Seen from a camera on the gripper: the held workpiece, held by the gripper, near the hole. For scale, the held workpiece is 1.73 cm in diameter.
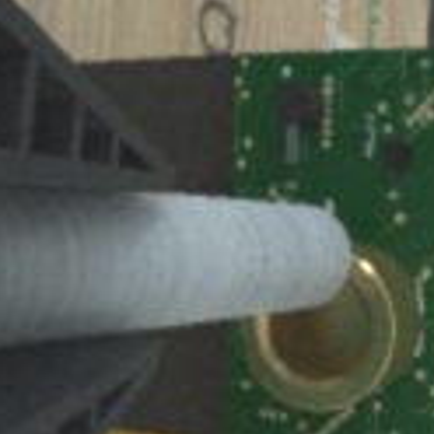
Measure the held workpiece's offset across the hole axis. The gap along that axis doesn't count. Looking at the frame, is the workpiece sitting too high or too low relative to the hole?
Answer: Too high
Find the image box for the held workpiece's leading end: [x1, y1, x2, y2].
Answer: [258, 205, 351, 307]
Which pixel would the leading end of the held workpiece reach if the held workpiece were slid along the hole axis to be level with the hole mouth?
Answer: (305, 256)
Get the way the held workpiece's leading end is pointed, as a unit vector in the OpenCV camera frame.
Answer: [0.48, 0.00, 0.88]
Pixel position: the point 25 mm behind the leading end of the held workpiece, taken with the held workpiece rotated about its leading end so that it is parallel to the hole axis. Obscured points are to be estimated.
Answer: (238, 261)
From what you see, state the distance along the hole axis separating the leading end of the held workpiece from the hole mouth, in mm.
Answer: 1 mm
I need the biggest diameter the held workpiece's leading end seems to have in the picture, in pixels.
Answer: 102 px
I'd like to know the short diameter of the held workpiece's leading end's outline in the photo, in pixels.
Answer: 92 px
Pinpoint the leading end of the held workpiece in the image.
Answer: (303, 256)
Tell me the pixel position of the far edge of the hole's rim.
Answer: (264, 335)
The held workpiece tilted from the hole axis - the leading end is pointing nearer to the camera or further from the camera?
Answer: Nearer
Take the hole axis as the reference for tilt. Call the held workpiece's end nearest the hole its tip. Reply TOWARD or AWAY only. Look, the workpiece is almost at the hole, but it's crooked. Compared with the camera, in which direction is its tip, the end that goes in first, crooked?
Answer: TOWARD
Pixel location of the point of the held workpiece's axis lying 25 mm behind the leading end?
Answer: (233, 258)
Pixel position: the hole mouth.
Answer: (313, 328)
